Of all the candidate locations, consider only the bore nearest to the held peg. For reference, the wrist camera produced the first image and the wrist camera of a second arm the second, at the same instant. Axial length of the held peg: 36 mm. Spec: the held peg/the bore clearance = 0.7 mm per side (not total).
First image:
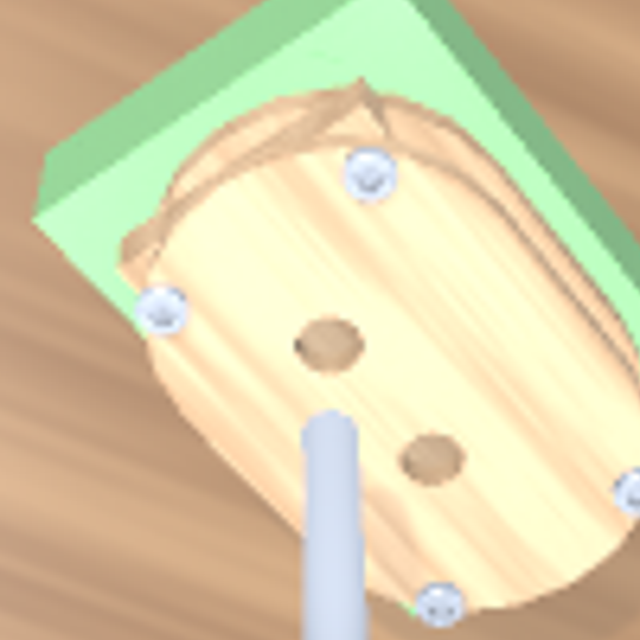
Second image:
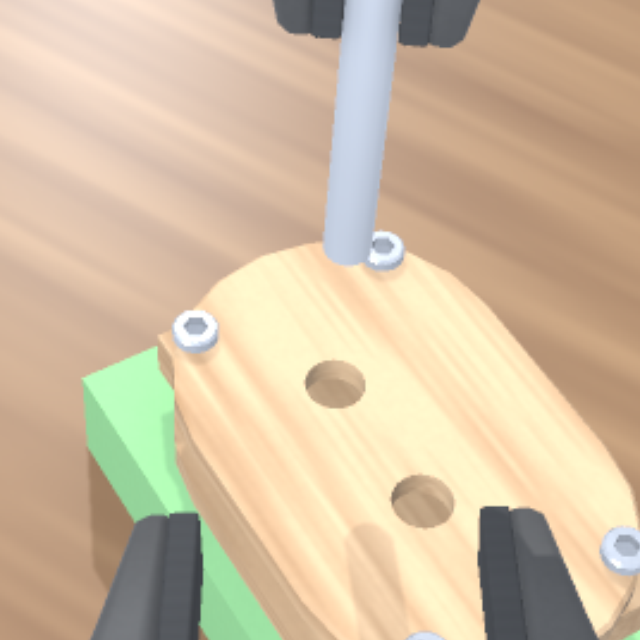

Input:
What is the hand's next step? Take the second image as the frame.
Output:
Swing the held peg's rear end 2.6° away from the viewer, pivoting on its leading end. Shift the held peg 2.7 mm toward the viewer. Then push it straight in.
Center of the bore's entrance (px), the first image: (329, 345)
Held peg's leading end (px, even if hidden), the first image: (330, 427)
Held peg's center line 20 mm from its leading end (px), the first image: (335, 622)
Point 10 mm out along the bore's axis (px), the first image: (331, 420)
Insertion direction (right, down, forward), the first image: [-0.01, -0.56, 0.83]
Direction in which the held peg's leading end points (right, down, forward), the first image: [-0.01, -0.60, 0.80]
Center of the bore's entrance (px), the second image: (335, 384)
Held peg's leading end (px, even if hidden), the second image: (346, 250)
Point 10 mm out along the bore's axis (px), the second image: (342, 311)
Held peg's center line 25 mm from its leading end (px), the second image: (369, 34)
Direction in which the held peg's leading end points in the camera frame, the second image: [-0.05, 0.62, 0.78]
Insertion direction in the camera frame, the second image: [-0.05, 0.66, 0.75]
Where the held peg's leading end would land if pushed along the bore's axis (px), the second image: (336, 359)
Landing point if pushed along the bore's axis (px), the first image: (328, 316)
